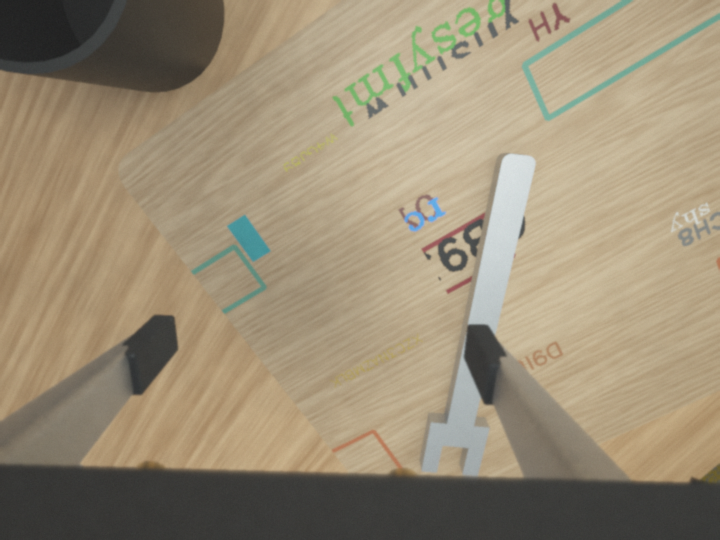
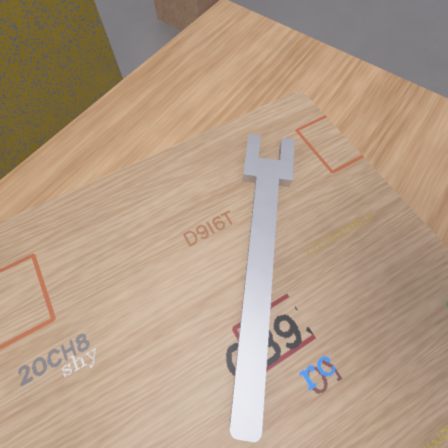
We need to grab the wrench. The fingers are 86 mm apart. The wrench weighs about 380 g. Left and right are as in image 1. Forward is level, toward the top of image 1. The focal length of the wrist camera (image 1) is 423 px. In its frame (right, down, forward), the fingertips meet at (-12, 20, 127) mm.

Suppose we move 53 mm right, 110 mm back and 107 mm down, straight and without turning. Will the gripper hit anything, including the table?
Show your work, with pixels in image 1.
Path of the gripper's tip: (321, 337) to (426, 412)
Height above the table: 132 mm to 25 mm
Nothing is in the way.
Answer: No
